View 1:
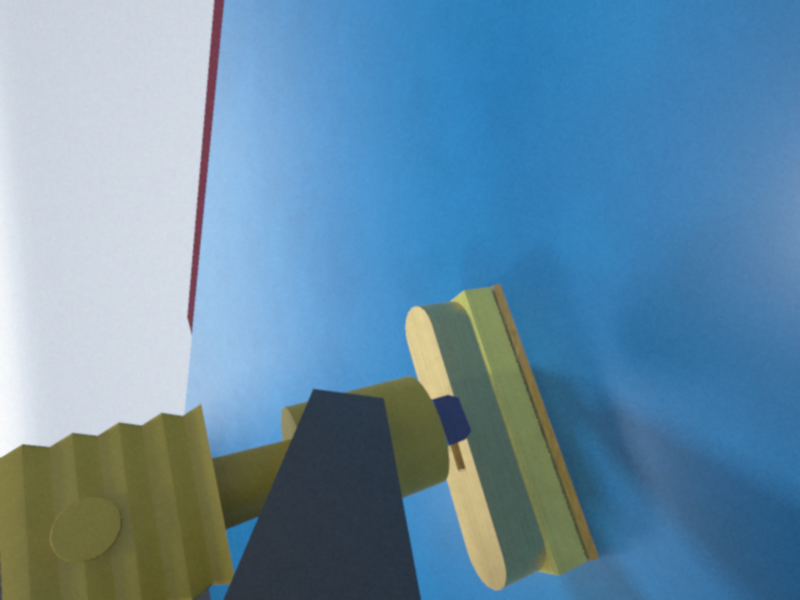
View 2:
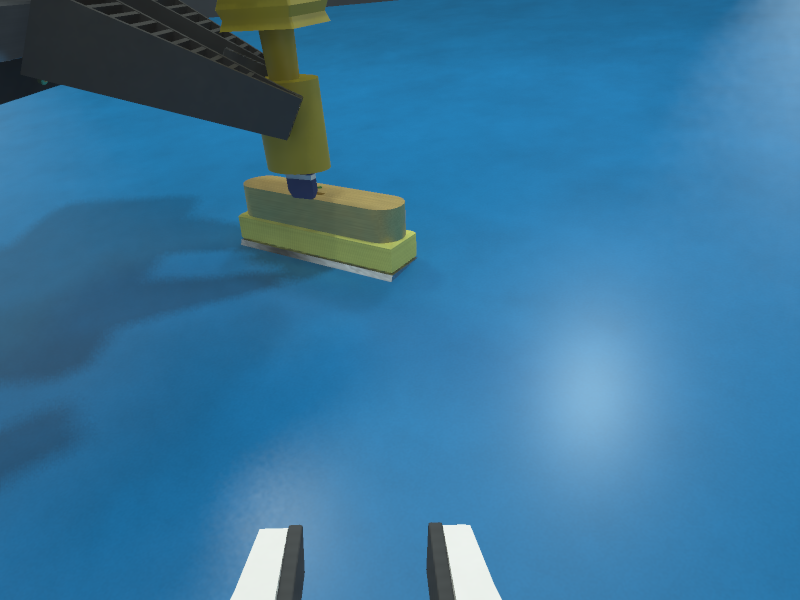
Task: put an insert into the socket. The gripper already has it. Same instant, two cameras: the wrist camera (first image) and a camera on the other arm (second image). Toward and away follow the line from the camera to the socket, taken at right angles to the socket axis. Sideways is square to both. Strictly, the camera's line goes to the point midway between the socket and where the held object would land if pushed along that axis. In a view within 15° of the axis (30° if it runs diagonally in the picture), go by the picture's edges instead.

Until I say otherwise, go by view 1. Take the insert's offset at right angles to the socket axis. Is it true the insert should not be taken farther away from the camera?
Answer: No

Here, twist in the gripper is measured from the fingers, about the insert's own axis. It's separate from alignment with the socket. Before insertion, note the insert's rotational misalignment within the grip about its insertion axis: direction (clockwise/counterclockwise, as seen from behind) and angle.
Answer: Clockwise, 28°

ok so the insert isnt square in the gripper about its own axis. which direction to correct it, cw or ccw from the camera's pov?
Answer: ccw

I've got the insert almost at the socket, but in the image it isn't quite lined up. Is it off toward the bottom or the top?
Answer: top

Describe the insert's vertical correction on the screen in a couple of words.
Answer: Move it down

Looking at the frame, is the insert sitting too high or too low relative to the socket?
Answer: Too high

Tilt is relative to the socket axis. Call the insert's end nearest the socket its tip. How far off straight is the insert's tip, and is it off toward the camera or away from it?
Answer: 2°, away from the camera

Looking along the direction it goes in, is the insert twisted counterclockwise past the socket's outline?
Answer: Yes.

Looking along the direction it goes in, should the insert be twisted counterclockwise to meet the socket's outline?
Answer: No.

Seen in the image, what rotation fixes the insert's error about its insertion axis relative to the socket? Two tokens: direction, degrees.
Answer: clockwise 4

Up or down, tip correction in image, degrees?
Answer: Down 2°
